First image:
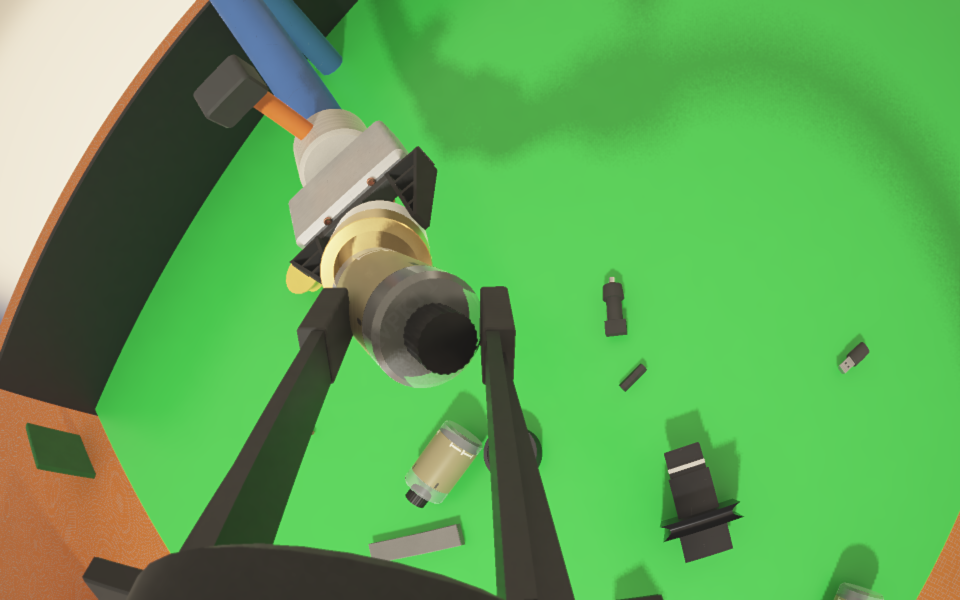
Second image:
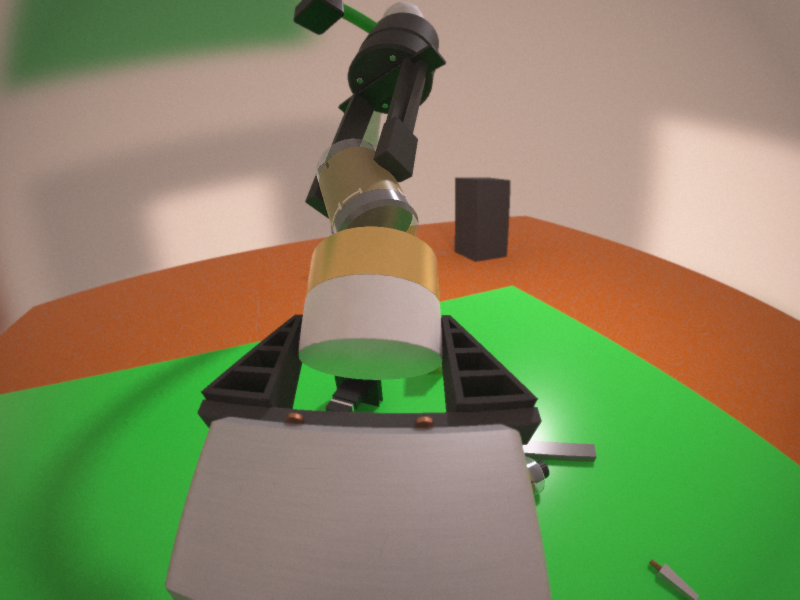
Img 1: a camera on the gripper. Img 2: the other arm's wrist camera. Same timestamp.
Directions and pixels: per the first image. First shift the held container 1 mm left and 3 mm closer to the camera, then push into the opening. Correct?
No. Tilt the held container's rear end 18 deg left and 11 deg farther from the camera, pivoting on its leading end. Then make that move, and push it straight in.
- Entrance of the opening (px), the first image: (376, 273)
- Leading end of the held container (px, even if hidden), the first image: (375, 292)
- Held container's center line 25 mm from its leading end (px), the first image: (393, 305)
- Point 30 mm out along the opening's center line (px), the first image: (372, 297)
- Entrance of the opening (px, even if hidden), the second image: (374, 266)
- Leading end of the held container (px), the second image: (380, 236)
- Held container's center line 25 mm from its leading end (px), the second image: (365, 203)
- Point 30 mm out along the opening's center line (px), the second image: (377, 212)
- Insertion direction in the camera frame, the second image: [0.01, 0.89, -0.45]
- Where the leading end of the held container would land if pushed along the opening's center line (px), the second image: (378, 268)
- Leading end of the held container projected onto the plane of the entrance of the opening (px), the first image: (376, 278)
